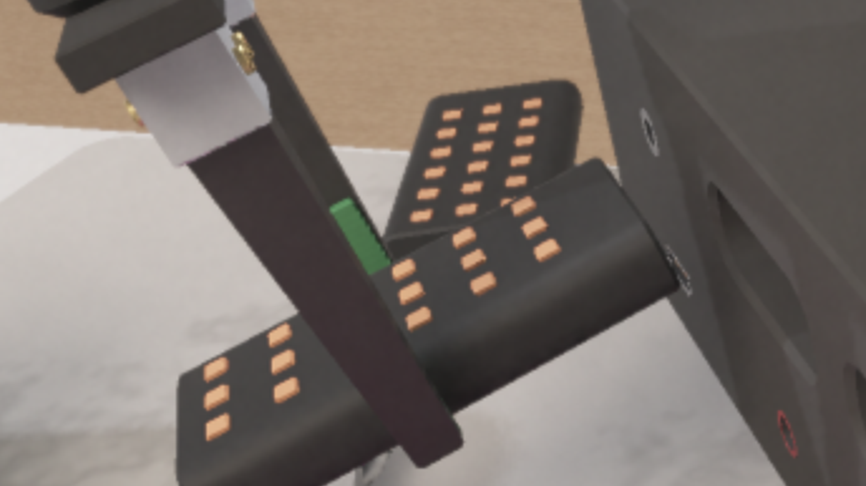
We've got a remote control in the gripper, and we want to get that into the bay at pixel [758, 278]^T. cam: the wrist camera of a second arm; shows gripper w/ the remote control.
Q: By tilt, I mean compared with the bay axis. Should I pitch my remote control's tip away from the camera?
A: Yes.
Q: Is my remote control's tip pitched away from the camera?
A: No.
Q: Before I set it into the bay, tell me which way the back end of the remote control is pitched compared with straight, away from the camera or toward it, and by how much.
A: Away from the camera by 7°
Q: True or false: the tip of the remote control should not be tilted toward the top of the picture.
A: True
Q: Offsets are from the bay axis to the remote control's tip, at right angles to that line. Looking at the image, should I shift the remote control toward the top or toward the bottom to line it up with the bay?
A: Shift it toward the bottom of the image.
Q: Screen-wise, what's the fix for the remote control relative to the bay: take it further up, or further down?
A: Take it further down on the screen.
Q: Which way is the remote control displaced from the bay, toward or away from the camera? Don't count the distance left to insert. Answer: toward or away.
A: away
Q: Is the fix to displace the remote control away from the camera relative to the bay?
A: No
